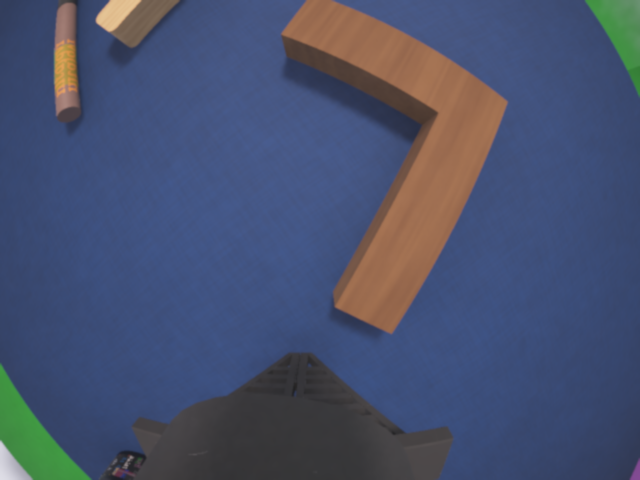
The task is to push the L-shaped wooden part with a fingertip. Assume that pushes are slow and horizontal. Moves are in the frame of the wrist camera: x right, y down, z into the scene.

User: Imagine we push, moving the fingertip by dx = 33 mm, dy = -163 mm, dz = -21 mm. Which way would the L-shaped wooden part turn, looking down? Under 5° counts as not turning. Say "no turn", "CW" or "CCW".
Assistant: CW

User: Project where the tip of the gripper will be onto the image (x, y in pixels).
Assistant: (371, 9)

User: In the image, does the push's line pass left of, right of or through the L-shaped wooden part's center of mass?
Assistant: Left of it
